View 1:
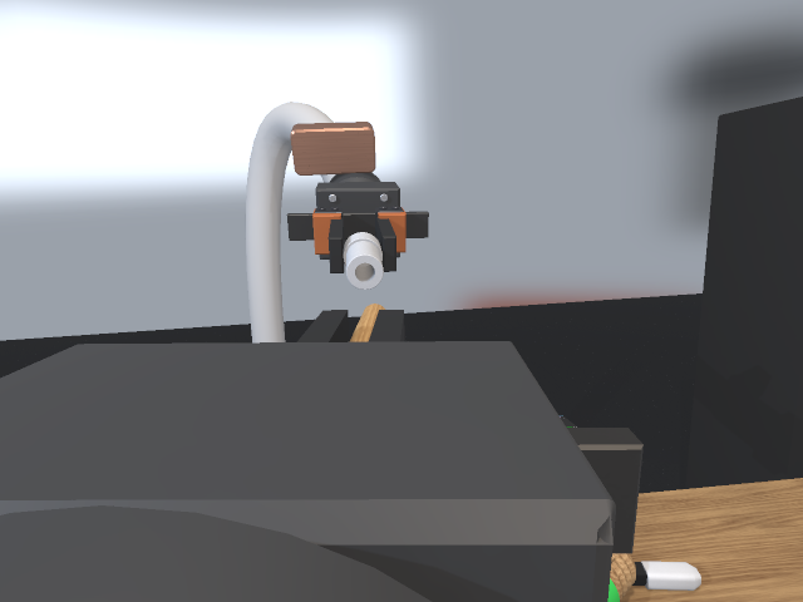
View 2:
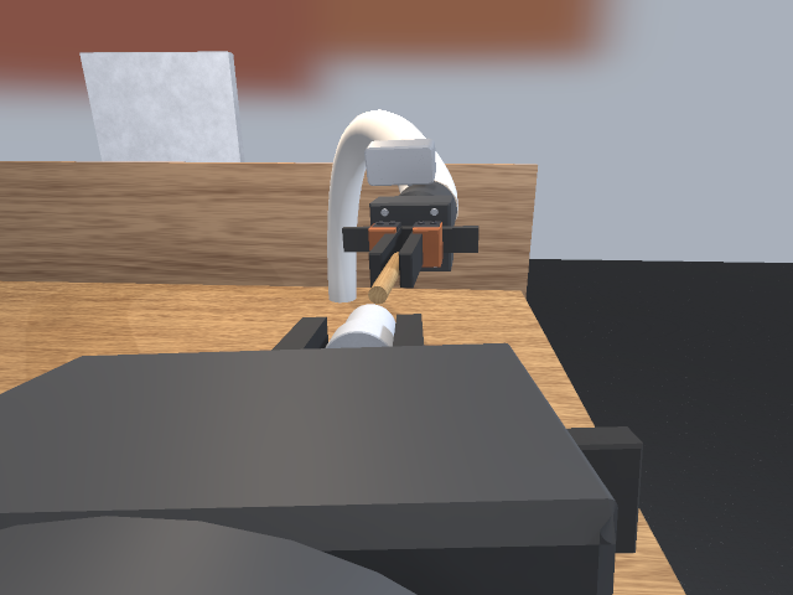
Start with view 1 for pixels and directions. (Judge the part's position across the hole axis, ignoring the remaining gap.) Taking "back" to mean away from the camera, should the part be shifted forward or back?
back
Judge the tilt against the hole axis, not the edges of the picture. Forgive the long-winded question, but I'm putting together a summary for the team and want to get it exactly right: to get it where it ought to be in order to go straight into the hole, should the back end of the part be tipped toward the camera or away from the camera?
Away
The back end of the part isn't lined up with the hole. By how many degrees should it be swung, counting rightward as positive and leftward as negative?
+7°
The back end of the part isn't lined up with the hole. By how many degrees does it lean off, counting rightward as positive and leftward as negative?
-7°
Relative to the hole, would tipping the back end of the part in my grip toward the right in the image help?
Yes
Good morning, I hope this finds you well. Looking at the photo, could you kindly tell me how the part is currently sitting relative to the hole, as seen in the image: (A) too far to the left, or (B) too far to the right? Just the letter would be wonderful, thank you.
B
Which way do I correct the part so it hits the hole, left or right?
left
